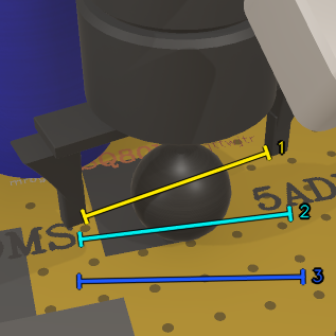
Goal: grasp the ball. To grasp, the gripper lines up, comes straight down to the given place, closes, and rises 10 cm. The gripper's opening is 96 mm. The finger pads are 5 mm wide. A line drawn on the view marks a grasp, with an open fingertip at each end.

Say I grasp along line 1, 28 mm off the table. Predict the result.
It's held firmly, and lifts cleanly.
